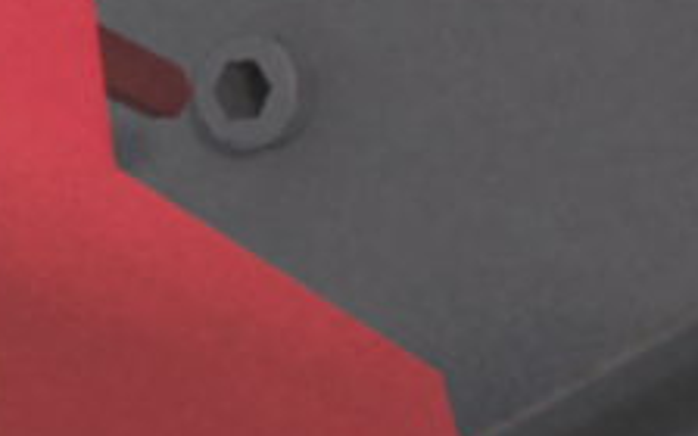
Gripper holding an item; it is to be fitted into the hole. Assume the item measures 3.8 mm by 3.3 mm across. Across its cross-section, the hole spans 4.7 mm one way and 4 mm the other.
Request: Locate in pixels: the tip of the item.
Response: (168, 94)
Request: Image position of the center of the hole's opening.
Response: (241, 89)
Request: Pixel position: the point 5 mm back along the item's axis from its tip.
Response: (128, 74)
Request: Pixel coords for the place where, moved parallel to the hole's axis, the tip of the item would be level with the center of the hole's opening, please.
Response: (249, 103)
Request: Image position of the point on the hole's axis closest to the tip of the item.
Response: (161, 79)
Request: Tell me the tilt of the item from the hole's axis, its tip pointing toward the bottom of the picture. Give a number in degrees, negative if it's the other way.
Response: 11
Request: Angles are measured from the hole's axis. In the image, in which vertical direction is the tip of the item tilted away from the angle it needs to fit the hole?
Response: Down
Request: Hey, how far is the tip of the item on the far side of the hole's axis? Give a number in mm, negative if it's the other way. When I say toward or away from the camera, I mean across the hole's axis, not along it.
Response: -0.7
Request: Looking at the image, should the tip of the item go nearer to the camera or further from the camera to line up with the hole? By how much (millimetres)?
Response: 0.7 mm further
